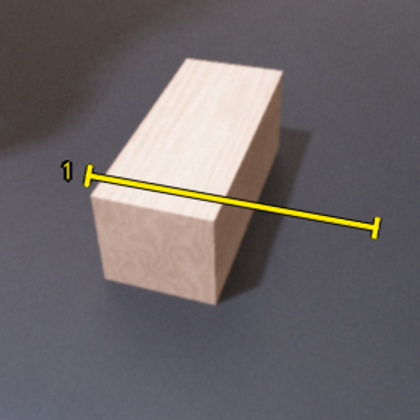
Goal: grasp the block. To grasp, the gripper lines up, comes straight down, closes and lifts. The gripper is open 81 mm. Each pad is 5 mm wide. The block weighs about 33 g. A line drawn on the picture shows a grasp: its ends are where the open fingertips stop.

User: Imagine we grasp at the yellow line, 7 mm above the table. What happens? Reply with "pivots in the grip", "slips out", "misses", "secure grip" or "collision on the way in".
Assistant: secure grip
